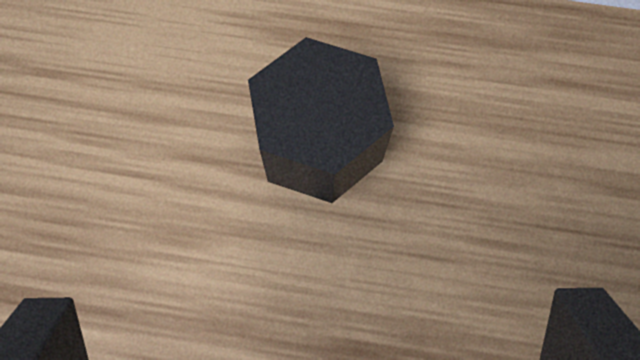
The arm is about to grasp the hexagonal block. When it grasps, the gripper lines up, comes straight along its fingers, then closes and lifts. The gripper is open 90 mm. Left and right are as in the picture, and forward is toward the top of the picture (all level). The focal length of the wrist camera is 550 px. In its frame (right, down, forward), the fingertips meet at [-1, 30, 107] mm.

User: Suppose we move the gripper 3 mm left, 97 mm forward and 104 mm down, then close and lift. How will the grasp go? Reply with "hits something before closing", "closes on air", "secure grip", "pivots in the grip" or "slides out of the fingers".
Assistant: secure grip

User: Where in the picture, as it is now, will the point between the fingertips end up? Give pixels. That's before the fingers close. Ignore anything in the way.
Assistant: [310, 115]
